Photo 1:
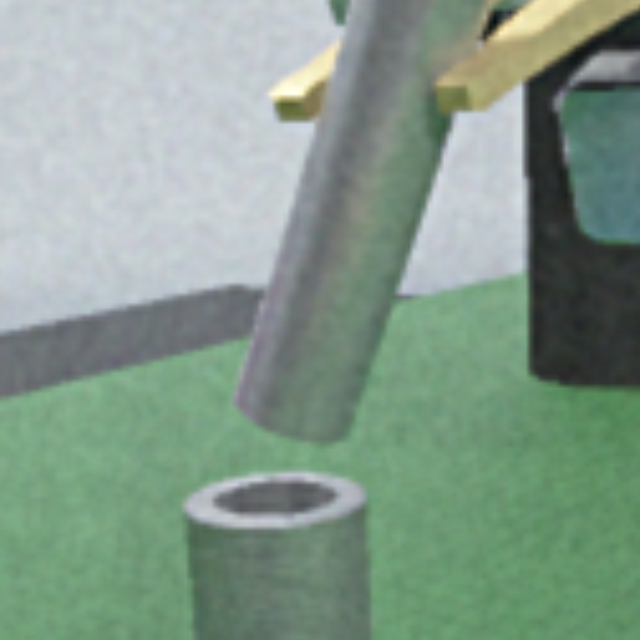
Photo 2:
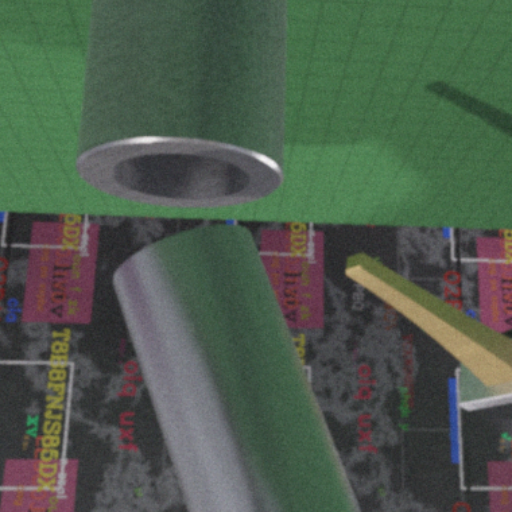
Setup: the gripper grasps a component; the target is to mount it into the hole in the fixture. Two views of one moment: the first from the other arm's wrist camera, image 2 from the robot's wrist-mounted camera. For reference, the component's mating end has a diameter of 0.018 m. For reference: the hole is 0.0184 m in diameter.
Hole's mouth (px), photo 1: (275,497)
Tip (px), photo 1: (291,414)
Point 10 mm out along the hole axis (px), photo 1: (271,432)
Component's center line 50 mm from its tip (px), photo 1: (394,89)
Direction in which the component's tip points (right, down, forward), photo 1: [-0.24, 0.87, 0.43]
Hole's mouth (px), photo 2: (181,178)
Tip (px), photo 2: (183,259)
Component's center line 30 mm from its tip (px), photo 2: (267,491)
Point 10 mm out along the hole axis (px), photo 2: (176,250)
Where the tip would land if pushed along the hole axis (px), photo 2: (188,169)
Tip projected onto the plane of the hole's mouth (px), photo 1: (296,492)
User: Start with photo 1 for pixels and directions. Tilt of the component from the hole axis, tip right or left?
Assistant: Left
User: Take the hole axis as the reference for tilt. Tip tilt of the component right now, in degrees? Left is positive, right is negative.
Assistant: +20°
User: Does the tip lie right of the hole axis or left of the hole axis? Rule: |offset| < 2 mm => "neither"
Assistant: Right
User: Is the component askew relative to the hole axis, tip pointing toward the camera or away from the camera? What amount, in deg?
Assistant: Away, 11°
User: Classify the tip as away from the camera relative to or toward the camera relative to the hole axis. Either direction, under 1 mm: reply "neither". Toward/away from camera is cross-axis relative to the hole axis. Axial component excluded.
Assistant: Away
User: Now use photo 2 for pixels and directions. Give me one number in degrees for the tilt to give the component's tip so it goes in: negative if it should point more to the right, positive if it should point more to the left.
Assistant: -21°
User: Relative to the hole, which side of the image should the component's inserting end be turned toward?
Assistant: Right
